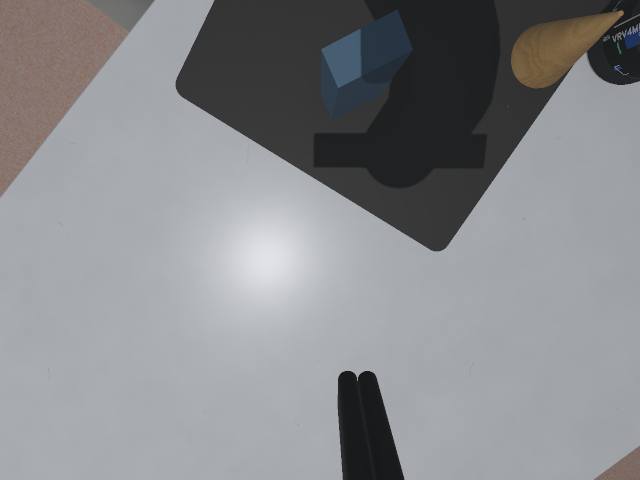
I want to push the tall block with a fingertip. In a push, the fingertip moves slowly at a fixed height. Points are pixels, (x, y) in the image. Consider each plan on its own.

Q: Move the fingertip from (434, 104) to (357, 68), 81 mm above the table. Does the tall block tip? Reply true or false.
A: true

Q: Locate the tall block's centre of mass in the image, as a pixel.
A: (356, 77)

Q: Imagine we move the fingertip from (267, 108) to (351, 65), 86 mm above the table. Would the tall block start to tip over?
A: Yes.
